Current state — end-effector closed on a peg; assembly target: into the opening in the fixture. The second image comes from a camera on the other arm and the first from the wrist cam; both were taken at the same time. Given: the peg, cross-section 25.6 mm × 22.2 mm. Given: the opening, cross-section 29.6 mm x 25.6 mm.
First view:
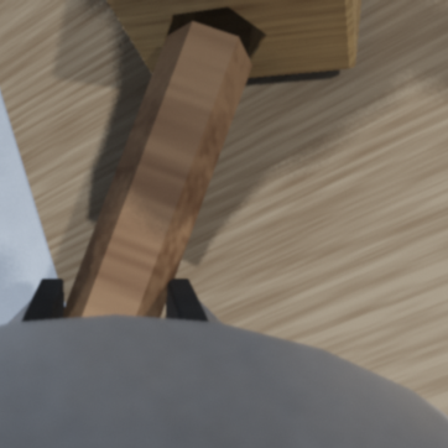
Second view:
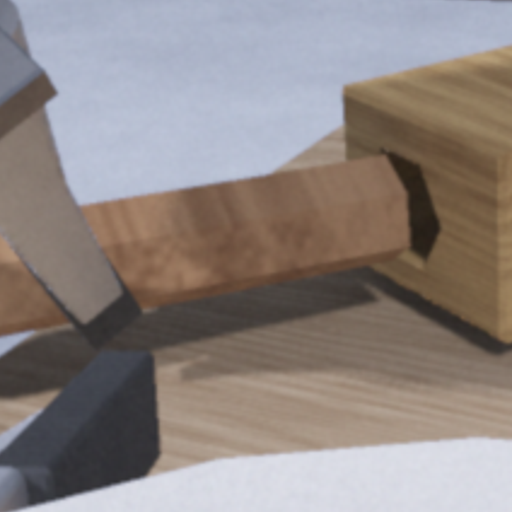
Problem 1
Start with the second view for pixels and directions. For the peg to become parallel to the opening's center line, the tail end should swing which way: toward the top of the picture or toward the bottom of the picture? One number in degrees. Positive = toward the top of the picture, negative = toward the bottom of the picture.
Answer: -6
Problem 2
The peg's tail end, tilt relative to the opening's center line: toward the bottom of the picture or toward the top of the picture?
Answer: up
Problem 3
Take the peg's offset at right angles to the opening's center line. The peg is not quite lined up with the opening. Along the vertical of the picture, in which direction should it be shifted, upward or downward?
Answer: Downward
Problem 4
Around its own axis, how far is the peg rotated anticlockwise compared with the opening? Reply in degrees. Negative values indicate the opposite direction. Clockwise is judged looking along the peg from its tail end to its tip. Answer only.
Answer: -24
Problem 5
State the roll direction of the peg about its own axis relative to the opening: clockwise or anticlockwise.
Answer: clockwise
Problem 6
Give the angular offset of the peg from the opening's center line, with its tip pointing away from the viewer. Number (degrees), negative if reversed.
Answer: -11
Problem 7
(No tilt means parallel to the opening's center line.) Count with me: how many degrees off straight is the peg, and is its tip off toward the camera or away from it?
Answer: 11 degrees, toward the camera.
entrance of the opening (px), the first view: (212, 41)
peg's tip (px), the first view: (209, 50)
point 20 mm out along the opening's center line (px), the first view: (203, 106)
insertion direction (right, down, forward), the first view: [0.15, -0.98, 0.15]
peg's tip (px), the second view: (389, 208)
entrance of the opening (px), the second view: (402, 208)
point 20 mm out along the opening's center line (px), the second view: (331, 230)
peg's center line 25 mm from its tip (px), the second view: (288, 226)
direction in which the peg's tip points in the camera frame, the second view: [0.89, -0.22, 0.39]
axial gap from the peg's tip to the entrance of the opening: 0.0037 m
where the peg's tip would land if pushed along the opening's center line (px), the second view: (401, 204)
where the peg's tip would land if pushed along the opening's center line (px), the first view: (211, 38)
